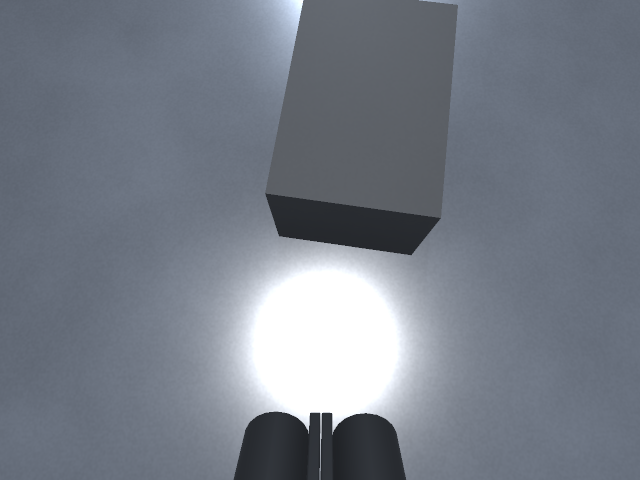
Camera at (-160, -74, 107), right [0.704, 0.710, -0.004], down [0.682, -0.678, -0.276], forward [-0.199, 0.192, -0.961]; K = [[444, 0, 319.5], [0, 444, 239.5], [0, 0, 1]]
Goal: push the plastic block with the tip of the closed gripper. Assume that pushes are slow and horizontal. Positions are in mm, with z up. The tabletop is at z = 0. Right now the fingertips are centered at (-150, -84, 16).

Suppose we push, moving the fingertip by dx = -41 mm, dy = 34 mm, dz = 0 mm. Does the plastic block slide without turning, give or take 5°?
No.

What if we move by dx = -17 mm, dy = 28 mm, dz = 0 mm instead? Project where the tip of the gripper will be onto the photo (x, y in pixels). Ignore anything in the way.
(359, 275)

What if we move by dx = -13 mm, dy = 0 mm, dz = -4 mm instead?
(277, 392)
